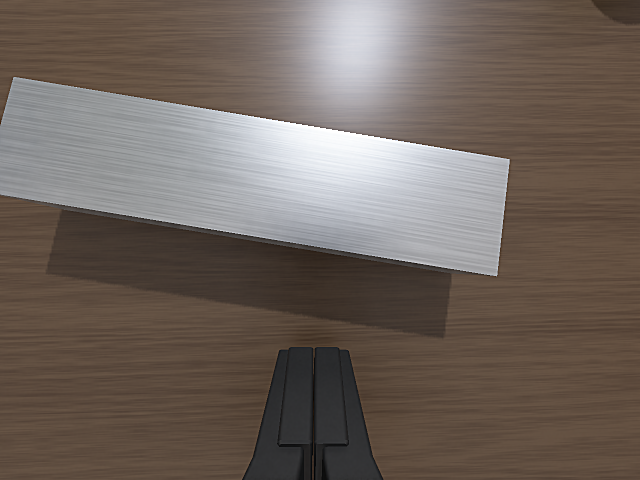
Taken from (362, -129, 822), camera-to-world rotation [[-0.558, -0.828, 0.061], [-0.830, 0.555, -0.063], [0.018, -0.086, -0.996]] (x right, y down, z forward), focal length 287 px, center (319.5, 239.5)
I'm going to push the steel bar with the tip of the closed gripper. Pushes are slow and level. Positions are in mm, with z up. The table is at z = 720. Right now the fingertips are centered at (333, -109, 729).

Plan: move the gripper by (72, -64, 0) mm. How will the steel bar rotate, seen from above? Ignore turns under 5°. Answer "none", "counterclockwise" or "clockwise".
counterclockwise

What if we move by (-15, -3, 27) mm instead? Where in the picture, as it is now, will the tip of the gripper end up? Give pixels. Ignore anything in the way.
(363, 475)
